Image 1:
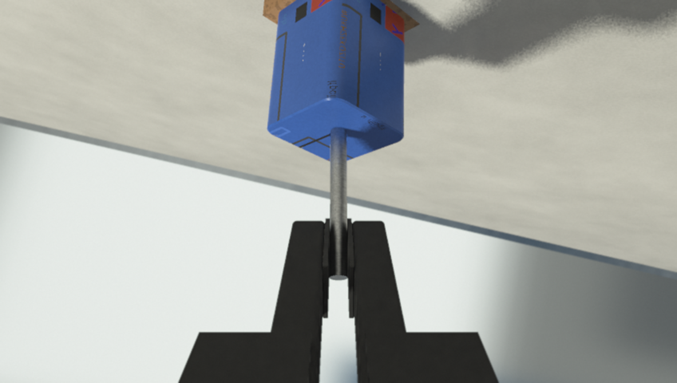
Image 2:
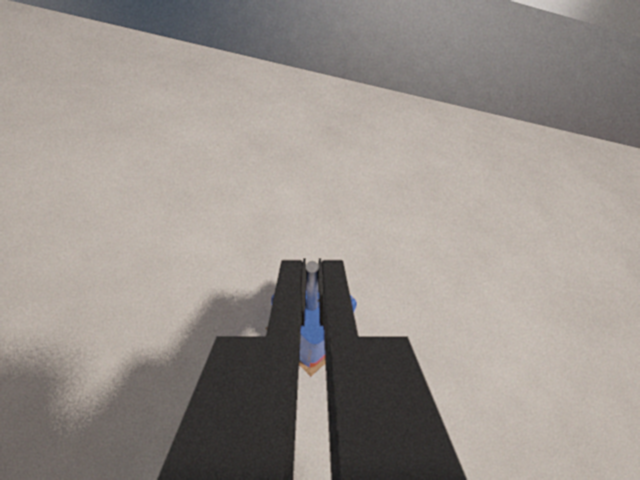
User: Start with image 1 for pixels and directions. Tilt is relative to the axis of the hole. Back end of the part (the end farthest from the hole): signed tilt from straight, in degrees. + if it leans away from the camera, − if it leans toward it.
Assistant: -3°

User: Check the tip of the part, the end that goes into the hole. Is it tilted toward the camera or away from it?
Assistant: Away from it

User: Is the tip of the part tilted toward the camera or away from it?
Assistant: away

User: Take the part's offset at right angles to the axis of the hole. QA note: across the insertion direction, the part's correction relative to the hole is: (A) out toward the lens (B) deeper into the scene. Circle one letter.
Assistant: B

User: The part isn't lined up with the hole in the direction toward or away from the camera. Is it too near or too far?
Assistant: Too near

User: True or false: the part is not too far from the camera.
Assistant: True

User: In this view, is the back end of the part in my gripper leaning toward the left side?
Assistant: No

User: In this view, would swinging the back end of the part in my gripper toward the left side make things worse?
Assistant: No
